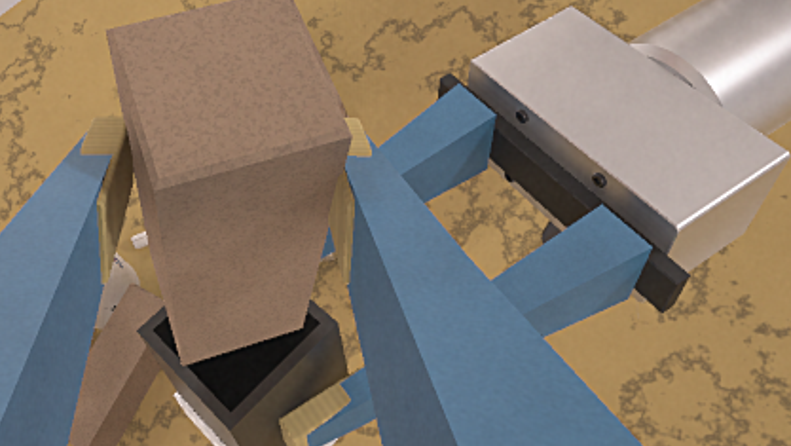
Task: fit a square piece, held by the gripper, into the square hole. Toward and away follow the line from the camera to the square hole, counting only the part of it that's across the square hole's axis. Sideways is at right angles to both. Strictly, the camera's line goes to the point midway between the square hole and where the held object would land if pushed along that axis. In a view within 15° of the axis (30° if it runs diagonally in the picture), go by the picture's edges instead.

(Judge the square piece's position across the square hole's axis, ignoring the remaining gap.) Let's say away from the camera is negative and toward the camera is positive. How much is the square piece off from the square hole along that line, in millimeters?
-5.4 mm

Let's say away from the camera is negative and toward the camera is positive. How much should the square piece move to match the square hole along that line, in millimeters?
+5.4 mm

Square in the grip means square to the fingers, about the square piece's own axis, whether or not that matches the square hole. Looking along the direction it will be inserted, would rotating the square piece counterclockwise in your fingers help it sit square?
No

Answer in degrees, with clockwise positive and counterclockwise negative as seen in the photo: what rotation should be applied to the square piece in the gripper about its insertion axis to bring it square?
+18°

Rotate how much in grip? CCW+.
-18°

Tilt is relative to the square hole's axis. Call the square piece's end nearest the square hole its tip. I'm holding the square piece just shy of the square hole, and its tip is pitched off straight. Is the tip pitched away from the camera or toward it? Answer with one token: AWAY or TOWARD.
AWAY

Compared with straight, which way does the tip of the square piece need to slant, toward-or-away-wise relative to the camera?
Toward the camera

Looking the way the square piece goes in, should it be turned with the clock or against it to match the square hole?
Against it

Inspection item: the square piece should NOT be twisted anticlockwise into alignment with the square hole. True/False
False

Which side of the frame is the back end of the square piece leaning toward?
Right

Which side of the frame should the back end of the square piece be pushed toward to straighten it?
Left
